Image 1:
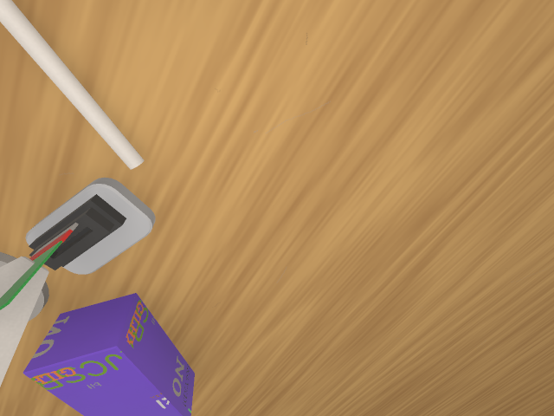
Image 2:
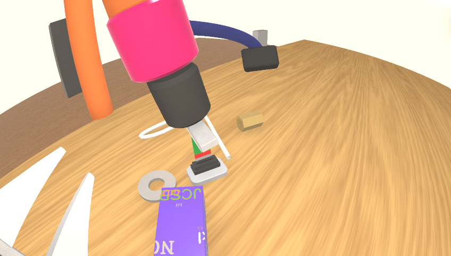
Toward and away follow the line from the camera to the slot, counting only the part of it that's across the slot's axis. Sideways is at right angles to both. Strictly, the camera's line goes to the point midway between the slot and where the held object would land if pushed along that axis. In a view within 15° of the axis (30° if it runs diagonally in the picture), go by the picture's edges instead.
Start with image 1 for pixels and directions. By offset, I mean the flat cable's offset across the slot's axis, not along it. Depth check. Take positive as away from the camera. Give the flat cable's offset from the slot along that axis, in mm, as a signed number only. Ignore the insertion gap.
-1
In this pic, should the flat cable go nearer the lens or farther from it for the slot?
Farther
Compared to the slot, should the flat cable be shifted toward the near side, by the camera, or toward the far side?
Toward the far side, 1 mm.
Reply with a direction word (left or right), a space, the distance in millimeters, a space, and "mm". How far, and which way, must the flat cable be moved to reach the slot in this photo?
right 4 mm
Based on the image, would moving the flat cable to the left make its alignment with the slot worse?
Yes
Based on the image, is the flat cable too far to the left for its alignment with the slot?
Yes
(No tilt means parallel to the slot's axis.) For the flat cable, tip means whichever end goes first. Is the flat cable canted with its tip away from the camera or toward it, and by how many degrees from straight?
Tip toward the camera, 2°
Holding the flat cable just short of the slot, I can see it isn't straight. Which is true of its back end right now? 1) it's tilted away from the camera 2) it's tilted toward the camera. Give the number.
1
